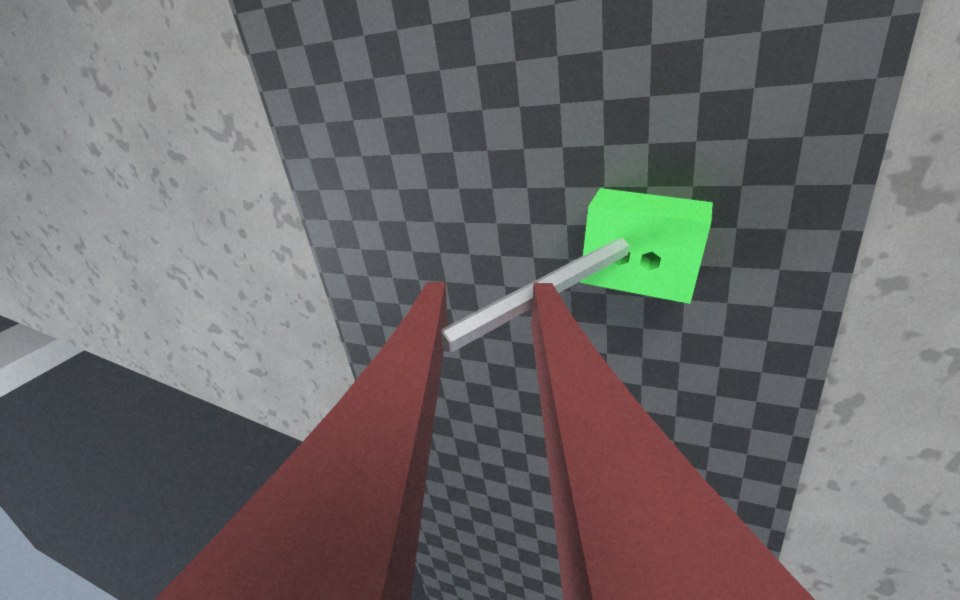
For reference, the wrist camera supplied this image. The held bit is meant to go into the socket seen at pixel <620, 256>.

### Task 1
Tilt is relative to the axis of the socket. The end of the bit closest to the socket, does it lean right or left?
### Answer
It leans right.

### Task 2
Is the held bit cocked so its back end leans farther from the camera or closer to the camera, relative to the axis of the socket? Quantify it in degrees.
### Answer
Farther, 9°

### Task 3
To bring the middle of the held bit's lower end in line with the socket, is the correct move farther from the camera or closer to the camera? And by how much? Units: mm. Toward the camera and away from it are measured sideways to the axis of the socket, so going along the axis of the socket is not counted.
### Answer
Farther, 3.8 mm

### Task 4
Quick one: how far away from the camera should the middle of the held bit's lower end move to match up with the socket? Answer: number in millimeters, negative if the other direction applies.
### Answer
3.8

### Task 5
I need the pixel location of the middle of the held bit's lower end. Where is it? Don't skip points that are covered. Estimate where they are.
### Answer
(622, 246)

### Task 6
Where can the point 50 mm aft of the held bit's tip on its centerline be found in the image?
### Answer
(496, 313)

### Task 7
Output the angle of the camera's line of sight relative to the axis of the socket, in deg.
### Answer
27°

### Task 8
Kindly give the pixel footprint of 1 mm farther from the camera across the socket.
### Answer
3.0

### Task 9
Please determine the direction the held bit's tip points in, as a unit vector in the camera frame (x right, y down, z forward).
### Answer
[0.76, -0.39, 0.52]

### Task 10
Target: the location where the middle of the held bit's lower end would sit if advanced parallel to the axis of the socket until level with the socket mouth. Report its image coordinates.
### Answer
(622, 244)
